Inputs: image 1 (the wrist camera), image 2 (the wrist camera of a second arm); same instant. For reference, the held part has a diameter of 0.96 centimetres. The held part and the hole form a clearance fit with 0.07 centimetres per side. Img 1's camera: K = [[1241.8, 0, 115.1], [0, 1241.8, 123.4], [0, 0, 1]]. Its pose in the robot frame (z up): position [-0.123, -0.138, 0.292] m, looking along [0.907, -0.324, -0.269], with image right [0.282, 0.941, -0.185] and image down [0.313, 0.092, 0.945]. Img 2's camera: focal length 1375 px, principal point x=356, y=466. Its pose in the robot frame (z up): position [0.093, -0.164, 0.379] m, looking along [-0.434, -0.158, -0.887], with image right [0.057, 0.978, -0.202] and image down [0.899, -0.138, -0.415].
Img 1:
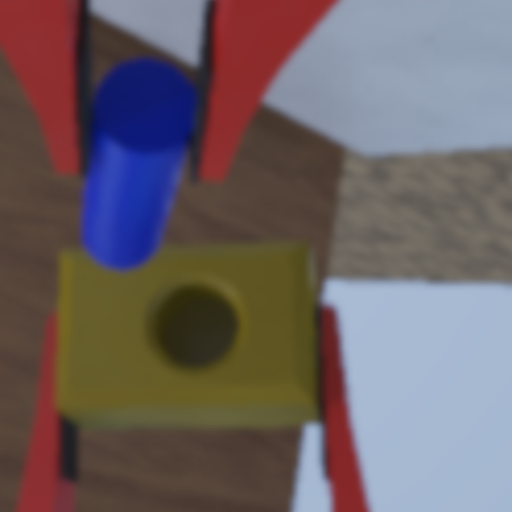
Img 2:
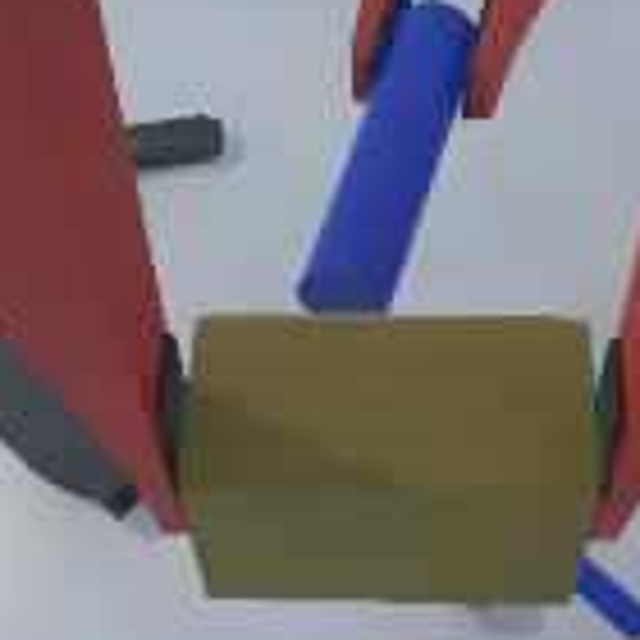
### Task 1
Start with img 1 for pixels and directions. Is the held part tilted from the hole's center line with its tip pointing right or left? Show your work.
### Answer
Tip at x=121, y=231
30 mm back along its center line: x=139, y=140
If it were straight, that would be at x=62, y=140
The difference has a component of 74.9 px right
At about 9.91 px/mm, that's 74.9 / 9.91 = 7.6 mm
Its back end leans asin(7.6 / 30) = 15° that way, so its tip points left
Answer: Left
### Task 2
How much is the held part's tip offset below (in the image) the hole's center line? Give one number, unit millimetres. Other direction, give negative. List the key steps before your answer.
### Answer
Tip at x=121, y=231, hole at x=194, y=323
Gap along the axis ≈ 13.1 mm
Pushed straight in, it lands at x=141, y=261
Its miss has a component of 64.8 px up in the image
Scale that way ≈ 7.57 px/mm
Offset = 64.8 / 7.57 = 8.6 mm
Answer: -8.6
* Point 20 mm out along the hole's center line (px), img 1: x=169, y=281
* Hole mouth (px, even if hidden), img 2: x=412, y=366
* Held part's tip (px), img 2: x=342, y=303
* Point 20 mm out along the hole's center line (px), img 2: x=413, y=195
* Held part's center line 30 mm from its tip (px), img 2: x=418, y=90
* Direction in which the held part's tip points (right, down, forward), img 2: [-0.28, 0.84, -0.46]
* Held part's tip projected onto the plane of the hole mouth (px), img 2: x=337, y=413
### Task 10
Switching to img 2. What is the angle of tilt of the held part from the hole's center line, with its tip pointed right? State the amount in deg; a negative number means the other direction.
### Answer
-15
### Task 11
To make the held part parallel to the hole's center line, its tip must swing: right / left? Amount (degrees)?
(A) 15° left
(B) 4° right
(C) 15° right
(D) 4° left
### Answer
C
